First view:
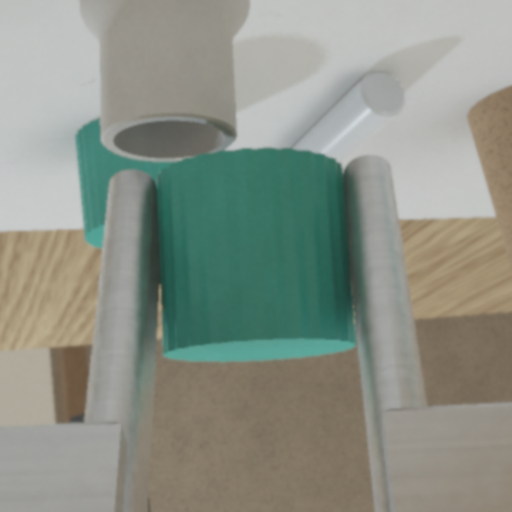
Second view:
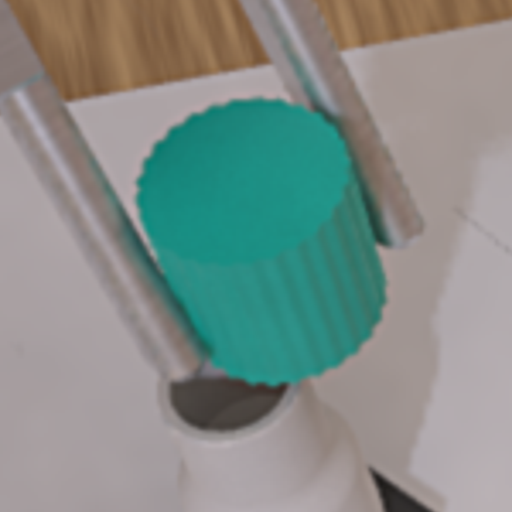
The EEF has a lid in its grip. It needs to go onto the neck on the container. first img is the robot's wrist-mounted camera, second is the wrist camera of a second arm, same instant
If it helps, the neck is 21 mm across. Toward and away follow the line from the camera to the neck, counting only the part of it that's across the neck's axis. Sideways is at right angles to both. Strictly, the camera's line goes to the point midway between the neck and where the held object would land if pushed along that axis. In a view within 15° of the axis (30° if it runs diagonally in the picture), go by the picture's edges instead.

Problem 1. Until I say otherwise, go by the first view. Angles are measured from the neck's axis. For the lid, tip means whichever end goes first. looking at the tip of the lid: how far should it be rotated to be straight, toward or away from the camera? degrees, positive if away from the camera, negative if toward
+2°
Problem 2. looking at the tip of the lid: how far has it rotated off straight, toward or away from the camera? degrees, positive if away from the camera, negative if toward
-2°
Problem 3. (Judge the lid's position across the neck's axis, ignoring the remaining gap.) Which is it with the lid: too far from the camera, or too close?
Too close to the camera, 2.2 mm.
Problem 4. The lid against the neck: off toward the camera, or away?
toward the camera
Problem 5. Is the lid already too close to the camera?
Yes
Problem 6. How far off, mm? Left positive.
-12.0 mm
